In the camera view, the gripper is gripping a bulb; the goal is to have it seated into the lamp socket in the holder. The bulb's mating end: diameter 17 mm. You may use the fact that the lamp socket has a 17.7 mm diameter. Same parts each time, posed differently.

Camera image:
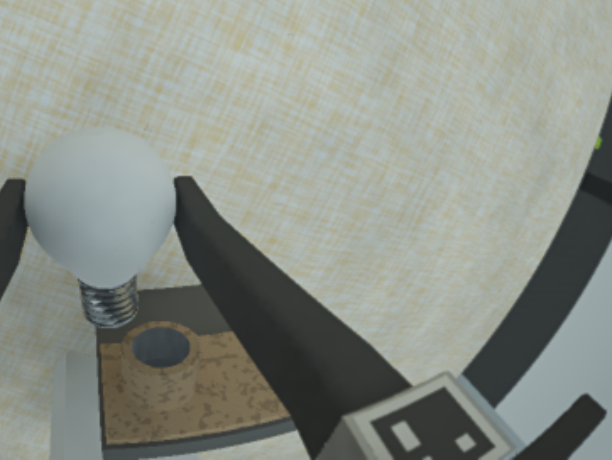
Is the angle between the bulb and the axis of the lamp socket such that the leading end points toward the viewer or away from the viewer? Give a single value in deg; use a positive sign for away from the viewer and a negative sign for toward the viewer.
0
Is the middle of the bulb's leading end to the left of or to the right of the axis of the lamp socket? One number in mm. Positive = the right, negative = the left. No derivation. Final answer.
-15.2
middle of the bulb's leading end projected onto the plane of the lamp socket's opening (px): (111, 334)

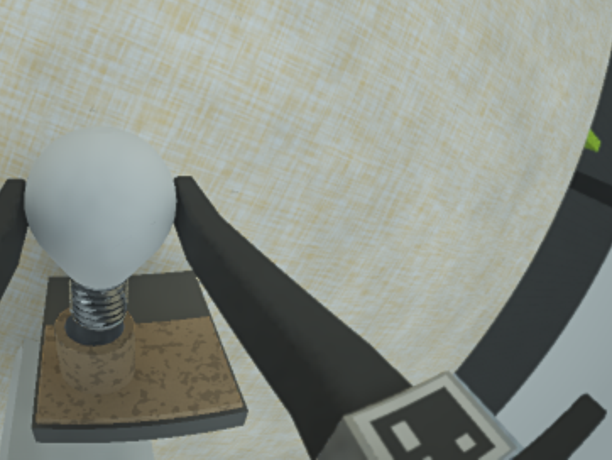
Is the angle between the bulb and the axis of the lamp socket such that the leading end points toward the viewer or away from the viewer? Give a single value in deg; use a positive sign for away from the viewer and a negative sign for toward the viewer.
0
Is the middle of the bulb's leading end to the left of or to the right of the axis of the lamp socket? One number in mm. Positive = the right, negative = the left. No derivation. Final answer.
1.5
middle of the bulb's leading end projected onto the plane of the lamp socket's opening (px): (99, 321)

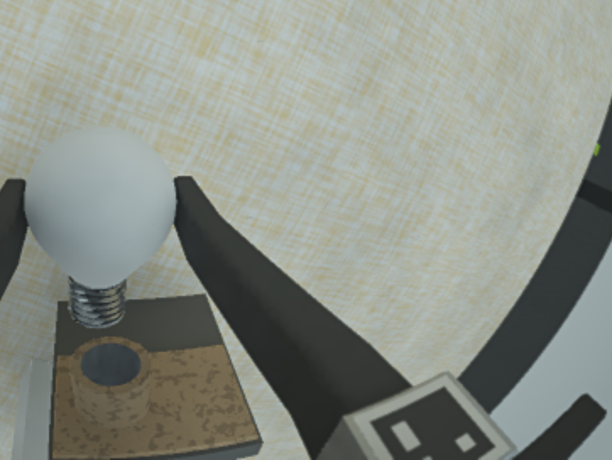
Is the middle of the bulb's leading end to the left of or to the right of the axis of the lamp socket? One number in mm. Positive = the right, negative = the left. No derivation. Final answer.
-3.3
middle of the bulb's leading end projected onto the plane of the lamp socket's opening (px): (98, 336)

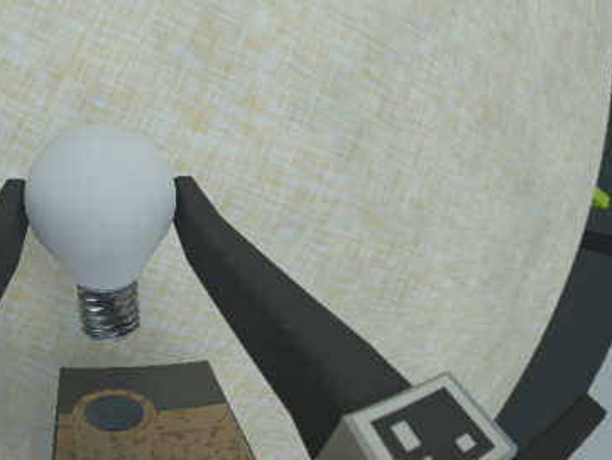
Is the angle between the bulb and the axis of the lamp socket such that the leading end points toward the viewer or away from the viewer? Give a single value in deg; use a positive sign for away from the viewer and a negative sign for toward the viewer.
0
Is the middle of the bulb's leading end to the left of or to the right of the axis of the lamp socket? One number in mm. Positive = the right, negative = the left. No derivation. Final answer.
-0.3
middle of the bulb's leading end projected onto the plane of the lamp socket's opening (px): (112, 400)

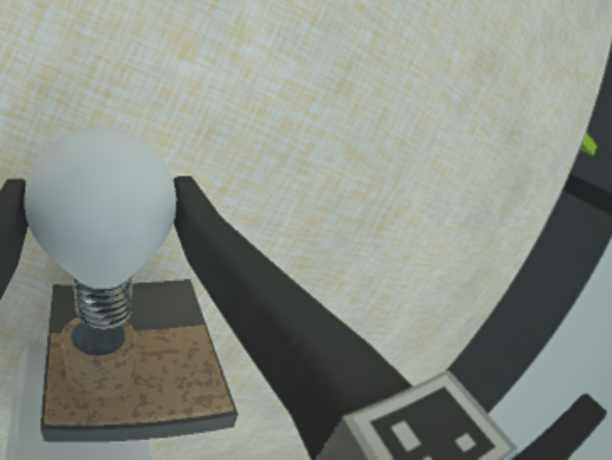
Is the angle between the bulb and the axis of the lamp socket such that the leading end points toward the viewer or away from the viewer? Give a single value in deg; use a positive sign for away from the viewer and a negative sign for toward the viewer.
0
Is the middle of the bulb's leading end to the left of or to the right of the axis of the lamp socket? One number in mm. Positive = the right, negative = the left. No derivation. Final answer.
2.2
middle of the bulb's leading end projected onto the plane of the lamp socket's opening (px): (105, 343)

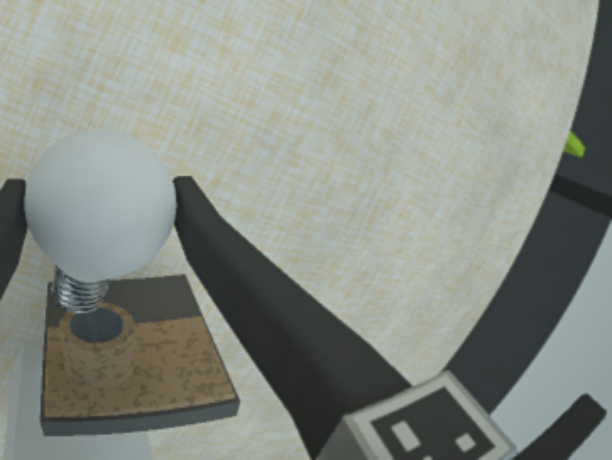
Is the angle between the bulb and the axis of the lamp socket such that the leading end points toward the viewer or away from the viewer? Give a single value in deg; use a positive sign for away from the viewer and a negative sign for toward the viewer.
14
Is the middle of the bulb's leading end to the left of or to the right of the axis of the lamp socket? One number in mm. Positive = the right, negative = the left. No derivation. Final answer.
-5.4
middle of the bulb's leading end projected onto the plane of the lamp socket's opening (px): (79, 321)

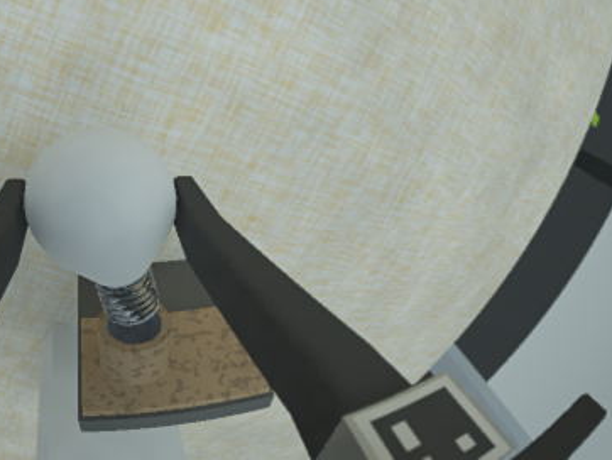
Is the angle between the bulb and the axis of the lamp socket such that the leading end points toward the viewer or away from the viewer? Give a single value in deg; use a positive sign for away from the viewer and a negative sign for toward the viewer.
-3
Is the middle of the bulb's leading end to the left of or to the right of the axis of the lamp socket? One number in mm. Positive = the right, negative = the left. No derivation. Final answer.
-0.3
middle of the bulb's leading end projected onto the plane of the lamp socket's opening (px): (133, 327)

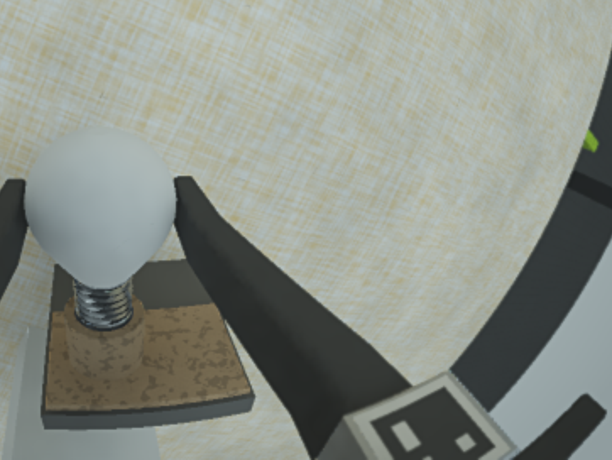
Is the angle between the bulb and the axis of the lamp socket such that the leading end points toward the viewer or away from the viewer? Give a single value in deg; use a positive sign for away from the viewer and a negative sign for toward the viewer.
0
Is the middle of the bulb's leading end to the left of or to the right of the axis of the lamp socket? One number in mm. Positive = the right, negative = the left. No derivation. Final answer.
0.0
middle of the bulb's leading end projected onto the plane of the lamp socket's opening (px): (104, 311)
